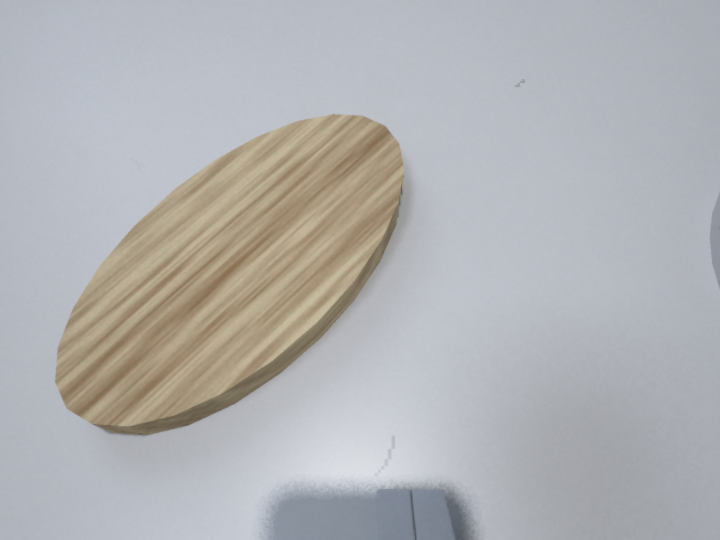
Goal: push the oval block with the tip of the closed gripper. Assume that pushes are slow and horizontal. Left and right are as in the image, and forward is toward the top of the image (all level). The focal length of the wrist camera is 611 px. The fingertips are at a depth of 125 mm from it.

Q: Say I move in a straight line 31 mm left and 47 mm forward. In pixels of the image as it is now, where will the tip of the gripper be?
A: [272, 297]

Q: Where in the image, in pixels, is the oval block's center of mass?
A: [246, 263]

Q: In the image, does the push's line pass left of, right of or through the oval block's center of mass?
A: Through it

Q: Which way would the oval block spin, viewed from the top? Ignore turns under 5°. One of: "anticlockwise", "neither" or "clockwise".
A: neither

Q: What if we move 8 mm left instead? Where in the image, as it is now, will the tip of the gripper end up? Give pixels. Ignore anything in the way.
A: [371, 513]

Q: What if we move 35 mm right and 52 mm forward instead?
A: [548, 277]
